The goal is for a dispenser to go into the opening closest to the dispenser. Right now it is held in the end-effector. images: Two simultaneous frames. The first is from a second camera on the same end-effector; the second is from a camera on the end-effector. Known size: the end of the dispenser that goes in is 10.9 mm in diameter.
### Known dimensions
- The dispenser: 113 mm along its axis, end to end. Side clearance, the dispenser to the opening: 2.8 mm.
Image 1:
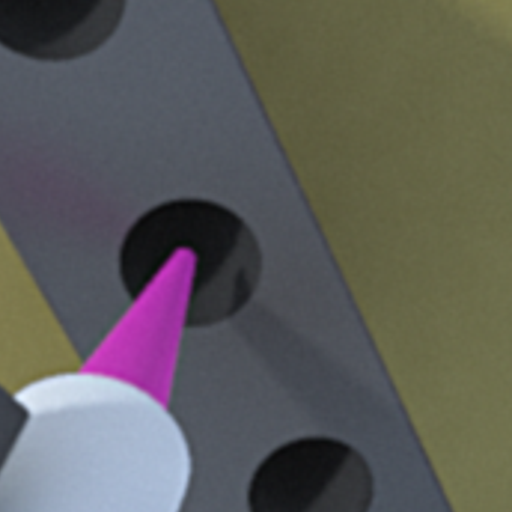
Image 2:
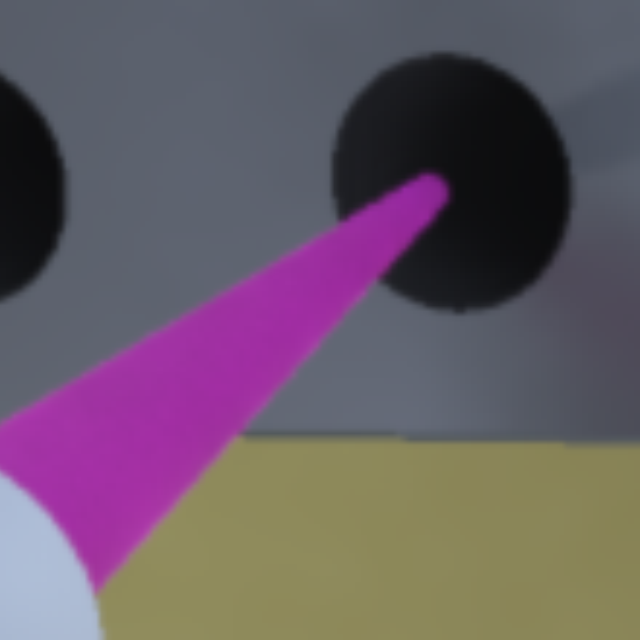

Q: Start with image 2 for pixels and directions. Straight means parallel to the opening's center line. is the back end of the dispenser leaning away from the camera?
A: yes

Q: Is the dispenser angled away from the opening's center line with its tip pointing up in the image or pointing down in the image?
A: Up

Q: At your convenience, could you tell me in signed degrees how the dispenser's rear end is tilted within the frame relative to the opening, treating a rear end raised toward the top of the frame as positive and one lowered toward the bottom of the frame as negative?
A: -16°

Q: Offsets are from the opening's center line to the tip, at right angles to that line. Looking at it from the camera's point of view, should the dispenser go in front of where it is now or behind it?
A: front

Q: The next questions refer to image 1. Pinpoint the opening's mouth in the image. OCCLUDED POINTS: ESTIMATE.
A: x=191, y=263

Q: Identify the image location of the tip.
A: x=184, y=258

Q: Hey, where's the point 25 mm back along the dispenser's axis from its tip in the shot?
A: x=147, y=337

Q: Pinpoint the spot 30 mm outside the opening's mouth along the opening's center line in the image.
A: x=236, y=346

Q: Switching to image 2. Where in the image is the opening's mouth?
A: x=450, y=184

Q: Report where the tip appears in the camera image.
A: x=431, y=190

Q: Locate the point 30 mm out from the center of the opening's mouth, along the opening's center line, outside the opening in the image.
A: x=225, y=221

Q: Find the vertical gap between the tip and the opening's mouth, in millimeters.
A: 0.5

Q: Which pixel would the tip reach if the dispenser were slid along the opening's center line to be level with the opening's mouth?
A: x=434, y=190

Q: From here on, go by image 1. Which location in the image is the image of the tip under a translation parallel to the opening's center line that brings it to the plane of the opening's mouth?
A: x=184, y=257
